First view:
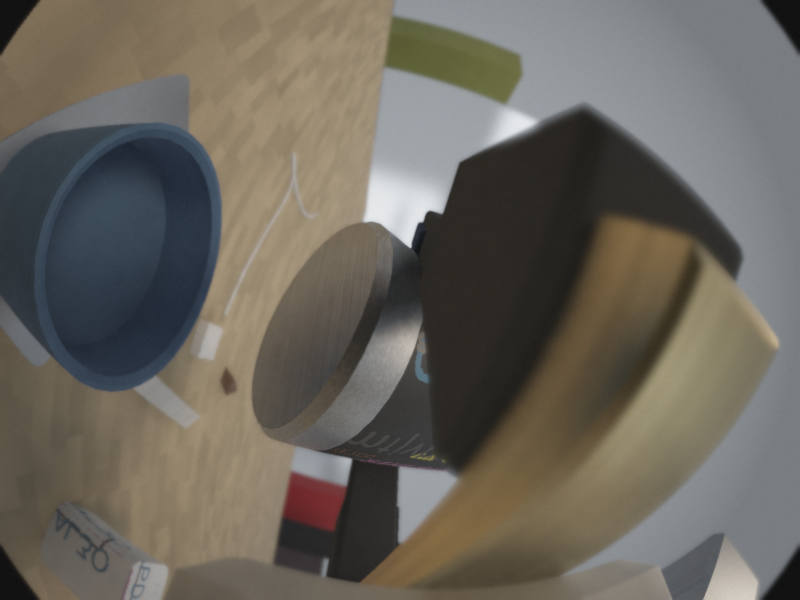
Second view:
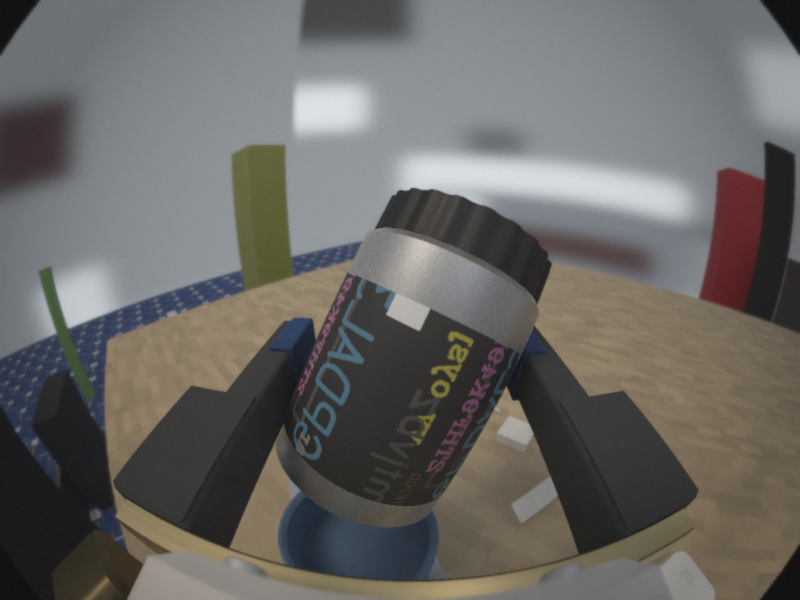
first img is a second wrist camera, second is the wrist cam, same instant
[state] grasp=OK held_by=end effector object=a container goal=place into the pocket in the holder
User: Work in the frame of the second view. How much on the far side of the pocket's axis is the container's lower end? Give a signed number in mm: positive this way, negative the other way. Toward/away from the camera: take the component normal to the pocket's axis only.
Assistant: 4.1

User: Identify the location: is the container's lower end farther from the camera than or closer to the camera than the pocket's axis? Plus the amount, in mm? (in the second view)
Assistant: 4.1 mm farther
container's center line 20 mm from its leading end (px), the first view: (362, 350)
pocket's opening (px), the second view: (356, 531)
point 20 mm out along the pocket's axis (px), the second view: (351, 512)
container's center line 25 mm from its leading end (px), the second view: (386, 411)
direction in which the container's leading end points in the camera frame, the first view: [-0.69, -0.47, -0.55]
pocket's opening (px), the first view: (150, 263)
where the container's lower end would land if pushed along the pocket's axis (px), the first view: (163, 270)
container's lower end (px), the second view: (355, 468)
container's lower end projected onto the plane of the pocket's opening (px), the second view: (366, 521)
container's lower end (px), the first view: (300, 317)

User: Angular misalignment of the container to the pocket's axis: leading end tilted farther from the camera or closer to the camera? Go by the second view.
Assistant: closer

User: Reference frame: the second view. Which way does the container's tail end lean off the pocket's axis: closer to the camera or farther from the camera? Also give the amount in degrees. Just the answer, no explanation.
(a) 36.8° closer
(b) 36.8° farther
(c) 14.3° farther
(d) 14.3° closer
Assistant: c

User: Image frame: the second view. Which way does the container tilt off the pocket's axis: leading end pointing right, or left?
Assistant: left

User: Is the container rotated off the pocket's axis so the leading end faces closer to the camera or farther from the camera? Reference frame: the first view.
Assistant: closer
